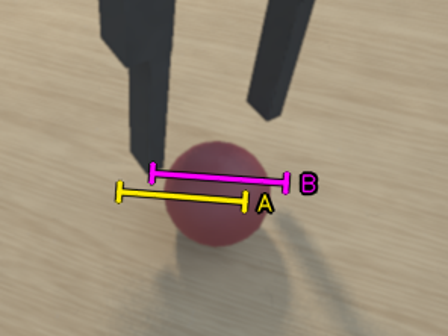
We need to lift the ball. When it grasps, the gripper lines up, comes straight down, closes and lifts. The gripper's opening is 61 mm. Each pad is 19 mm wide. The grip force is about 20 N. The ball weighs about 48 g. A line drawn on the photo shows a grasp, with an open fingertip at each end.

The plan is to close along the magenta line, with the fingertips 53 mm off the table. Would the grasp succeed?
No
